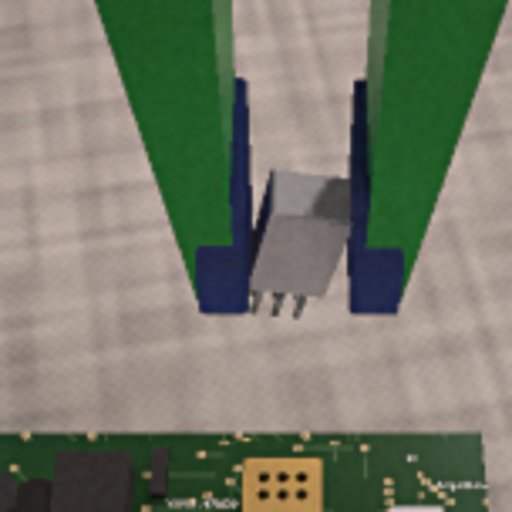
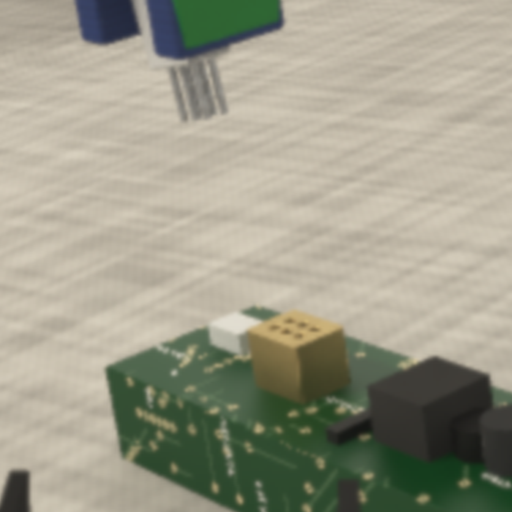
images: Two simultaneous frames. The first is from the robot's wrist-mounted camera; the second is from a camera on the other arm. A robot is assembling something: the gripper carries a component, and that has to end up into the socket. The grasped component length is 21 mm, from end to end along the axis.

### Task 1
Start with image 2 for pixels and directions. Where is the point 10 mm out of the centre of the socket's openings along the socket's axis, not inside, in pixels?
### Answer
[283, 253]

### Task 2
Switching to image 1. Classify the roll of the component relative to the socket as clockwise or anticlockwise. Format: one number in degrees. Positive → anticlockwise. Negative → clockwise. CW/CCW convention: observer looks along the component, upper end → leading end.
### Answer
0

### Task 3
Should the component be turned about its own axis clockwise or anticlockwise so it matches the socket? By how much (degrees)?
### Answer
0°

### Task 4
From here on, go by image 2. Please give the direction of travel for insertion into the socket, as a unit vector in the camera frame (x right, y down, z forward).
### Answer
[0.13, 0.93, 0.36]

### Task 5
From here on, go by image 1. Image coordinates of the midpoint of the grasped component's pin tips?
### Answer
[274, 304]

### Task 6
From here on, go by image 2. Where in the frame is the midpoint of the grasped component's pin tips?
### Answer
[204, 117]

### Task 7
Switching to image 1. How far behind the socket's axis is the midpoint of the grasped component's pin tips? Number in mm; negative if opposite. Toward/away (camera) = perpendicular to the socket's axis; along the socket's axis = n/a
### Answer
8.6

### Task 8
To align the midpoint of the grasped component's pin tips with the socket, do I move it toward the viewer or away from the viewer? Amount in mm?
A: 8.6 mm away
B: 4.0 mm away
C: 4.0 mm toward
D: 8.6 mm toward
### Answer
D

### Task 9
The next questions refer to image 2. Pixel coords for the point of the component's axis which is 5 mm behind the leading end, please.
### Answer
[194, 76]

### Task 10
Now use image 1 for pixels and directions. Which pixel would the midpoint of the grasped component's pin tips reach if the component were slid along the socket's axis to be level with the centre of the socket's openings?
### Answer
[277, 428]

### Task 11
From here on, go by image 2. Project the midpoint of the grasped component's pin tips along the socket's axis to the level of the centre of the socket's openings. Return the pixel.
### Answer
[243, 352]

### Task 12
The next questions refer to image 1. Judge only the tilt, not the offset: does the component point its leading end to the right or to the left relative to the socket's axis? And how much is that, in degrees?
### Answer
Left, 11°

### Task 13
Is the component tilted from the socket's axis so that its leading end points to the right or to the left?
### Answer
Left

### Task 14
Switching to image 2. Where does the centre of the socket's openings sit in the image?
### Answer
[294, 328]

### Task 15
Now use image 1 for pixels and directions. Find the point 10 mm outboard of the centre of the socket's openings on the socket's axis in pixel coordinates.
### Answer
[281, 450]

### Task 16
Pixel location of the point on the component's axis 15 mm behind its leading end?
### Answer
[300, 229]

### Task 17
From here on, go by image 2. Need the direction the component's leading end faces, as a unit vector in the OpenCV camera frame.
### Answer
[0.24, 0.95, 0.19]

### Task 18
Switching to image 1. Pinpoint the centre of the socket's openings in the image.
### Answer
[282, 485]
